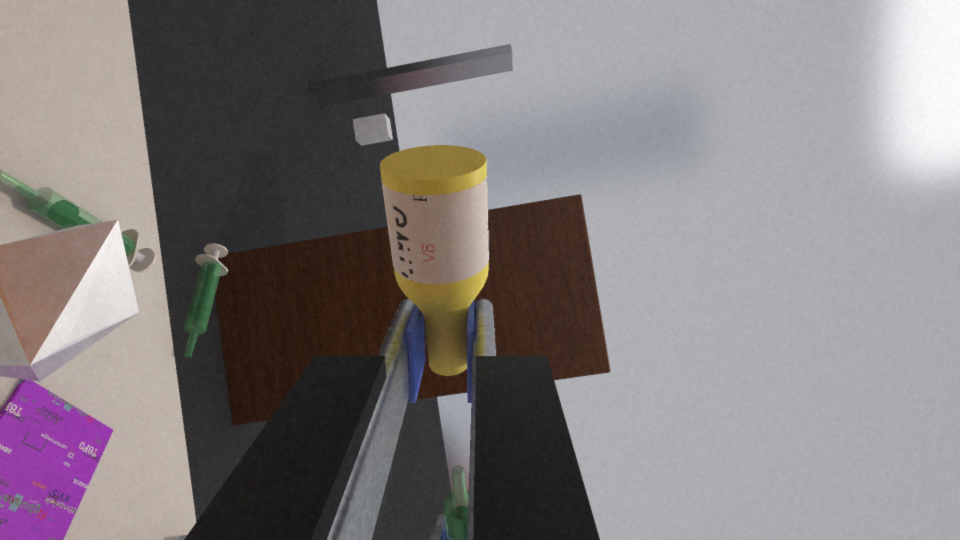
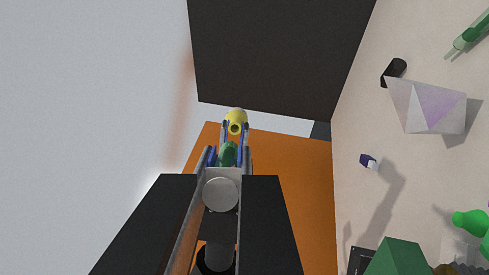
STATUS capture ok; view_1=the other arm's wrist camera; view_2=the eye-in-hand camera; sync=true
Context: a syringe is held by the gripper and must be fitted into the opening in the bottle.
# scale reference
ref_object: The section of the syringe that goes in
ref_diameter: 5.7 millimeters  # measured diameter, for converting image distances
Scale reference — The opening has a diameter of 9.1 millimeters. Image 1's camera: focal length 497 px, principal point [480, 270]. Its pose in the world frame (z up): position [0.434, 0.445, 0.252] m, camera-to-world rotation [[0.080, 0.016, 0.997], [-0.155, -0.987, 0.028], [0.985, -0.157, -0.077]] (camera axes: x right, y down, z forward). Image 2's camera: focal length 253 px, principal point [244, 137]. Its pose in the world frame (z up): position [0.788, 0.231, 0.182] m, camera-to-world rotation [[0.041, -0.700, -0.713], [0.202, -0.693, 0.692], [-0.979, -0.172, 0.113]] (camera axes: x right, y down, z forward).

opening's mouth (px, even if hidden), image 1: [449, 361]
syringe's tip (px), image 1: [458, 469]
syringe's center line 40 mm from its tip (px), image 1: [462, 528]
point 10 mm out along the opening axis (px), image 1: [451, 383]
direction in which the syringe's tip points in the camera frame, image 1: [-0.03, -0.86, -0.51]
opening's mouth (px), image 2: [234, 128]
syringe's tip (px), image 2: [231, 143]
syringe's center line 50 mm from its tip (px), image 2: [227, 162]
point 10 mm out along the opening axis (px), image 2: [234, 130]
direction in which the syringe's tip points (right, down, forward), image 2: [0.01, -0.23, 0.97]
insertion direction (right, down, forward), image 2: [0.01, -0.23, 0.97]
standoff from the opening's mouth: 55.9 mm
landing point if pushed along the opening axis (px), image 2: [234, 129]
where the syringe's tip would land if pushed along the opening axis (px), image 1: [449, 363]
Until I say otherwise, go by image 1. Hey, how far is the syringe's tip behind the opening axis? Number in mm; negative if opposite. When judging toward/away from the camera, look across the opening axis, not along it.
-1.1
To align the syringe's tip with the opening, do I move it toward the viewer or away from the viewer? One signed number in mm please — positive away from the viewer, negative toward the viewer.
1.1
